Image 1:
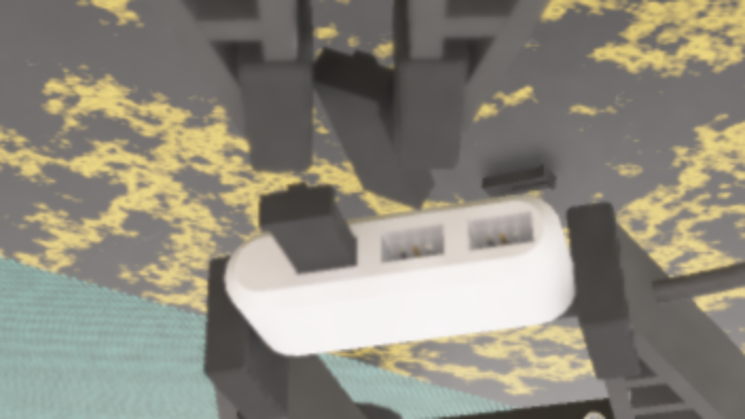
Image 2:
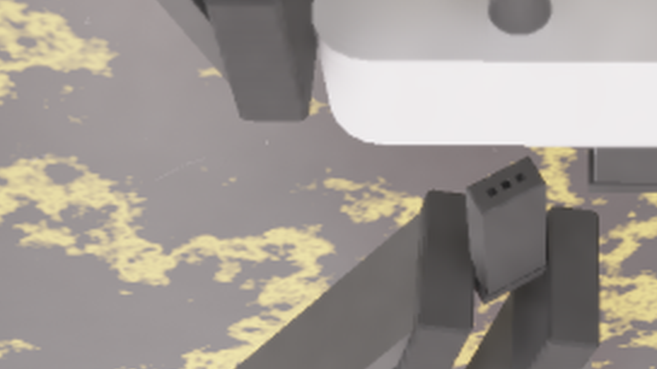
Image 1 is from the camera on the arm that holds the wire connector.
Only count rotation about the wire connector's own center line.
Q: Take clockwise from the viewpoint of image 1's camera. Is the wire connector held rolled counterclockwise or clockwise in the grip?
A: Clockwise

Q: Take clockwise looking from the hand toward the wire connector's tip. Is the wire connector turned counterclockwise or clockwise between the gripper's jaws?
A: Clockwise

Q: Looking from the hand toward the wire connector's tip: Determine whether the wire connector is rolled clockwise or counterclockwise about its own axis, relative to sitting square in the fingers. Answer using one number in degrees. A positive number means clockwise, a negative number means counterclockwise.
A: 31

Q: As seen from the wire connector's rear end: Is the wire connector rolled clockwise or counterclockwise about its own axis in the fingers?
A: Clockwise
